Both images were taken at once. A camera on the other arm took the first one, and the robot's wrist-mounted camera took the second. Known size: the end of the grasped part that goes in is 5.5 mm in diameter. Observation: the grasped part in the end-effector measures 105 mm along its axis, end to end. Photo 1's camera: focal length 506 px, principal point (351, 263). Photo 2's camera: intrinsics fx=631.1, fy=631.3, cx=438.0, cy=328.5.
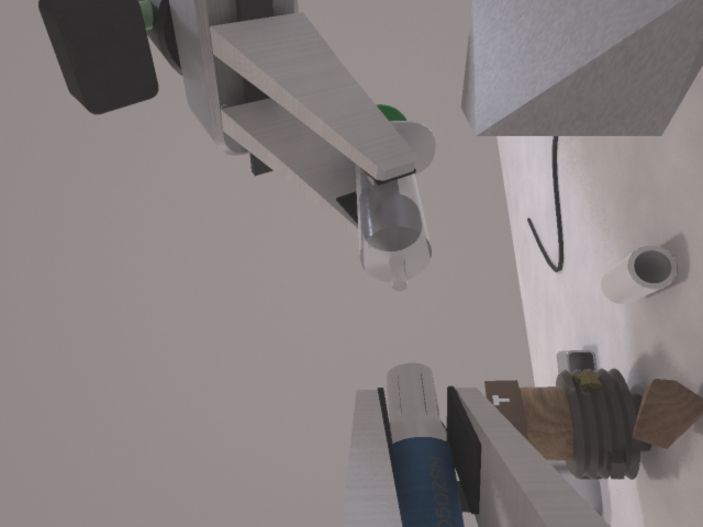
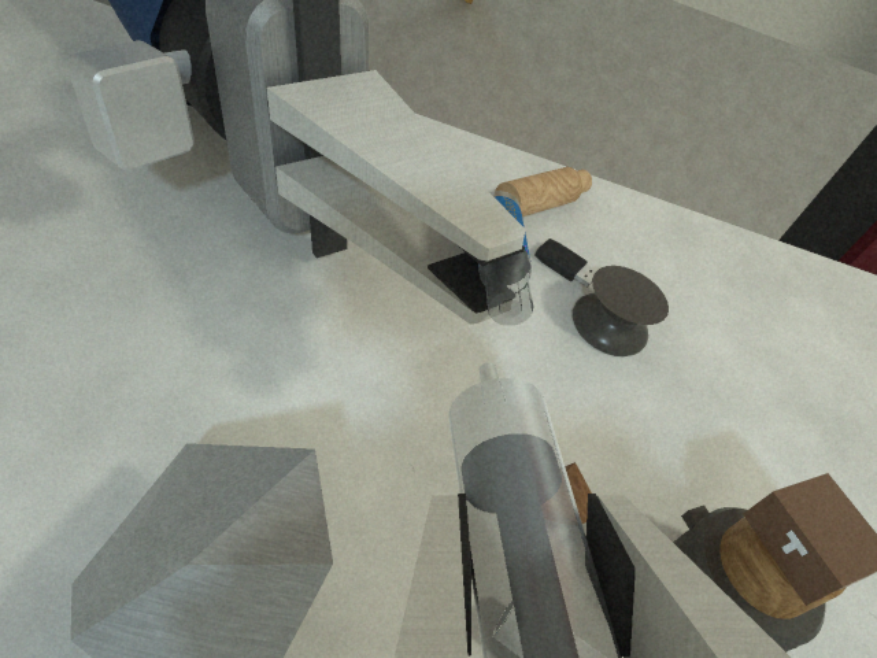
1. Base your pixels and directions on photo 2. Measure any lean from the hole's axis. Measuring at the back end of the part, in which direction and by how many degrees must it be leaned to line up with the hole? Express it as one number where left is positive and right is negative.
+5°
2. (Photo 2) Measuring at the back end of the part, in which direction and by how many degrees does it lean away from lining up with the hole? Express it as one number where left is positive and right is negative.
-5°
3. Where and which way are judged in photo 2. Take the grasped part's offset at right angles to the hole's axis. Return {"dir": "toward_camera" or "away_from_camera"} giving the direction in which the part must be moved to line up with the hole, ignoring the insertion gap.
{"dir": "away_from_camera"}
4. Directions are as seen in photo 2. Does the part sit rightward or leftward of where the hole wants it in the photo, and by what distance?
Leftward, 8.2 mm
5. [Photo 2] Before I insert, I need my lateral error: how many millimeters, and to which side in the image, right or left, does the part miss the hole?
8.2 mm, left
